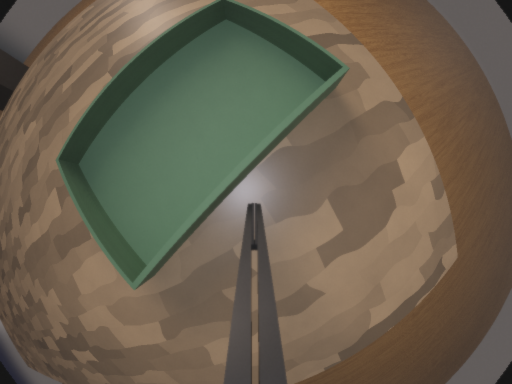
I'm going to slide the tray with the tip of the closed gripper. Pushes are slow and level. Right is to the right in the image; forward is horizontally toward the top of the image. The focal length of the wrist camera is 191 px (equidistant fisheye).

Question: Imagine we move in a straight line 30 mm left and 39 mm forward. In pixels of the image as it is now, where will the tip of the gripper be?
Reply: (208, 146)

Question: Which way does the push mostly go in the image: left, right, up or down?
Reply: up

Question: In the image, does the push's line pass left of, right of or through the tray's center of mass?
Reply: Through it

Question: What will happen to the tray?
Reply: It slides along with almost no turn.
